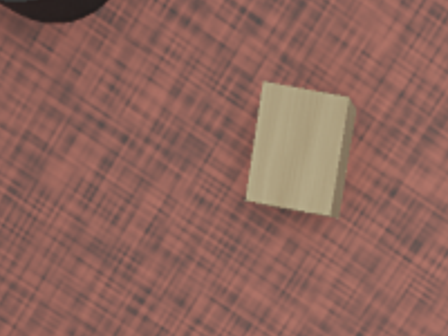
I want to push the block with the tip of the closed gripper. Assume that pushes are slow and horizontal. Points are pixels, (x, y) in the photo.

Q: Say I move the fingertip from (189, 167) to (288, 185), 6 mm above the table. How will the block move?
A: It slides, and turns counterclockwise by about 40° (seen from above).
